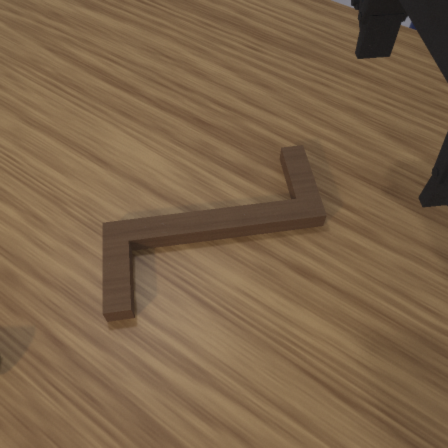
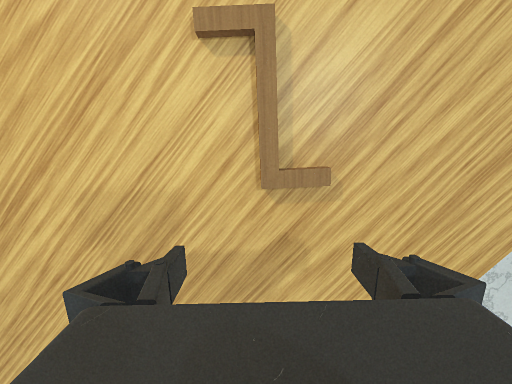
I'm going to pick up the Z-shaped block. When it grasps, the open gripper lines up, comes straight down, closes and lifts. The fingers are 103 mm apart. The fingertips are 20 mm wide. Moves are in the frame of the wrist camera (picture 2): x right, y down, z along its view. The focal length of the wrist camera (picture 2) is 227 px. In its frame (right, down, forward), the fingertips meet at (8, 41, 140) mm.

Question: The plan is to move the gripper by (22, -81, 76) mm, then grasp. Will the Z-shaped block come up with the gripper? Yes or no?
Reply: Yes

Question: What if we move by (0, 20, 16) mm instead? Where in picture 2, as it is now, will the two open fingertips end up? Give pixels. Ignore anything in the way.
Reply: (192, 282) and (342, 279)

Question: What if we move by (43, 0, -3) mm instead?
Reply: (255, 262) and (425, 258)

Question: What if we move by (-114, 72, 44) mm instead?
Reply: (62, 332) and (189, 329)

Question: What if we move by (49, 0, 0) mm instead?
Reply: (265, 260) and (430, 257)

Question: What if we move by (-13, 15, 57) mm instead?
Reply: (191, 257) and (309, 255)

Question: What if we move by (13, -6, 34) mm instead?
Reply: (217, 239) and (351, 237)

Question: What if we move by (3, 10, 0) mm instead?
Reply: (191, 276) and (357, 272)
